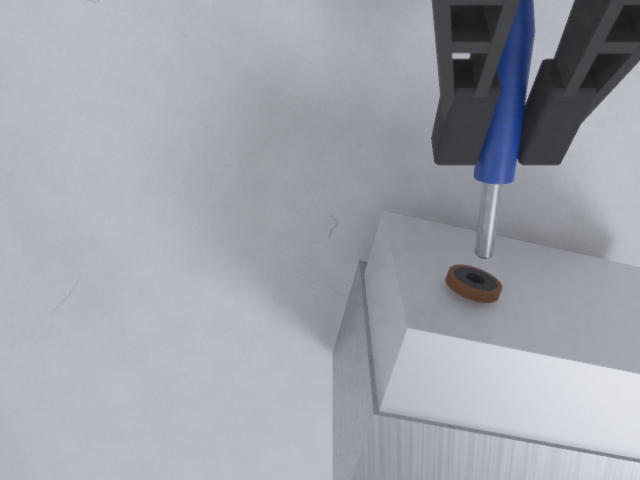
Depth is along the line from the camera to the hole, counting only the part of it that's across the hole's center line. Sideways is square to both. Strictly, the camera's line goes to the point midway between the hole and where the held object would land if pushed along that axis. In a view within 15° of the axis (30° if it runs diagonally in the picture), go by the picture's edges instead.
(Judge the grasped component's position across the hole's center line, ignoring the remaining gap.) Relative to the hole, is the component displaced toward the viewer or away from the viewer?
Away from the viewer
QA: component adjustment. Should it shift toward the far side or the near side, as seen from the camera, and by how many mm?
Near side, 1 mm
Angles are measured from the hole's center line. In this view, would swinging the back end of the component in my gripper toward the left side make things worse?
Yes
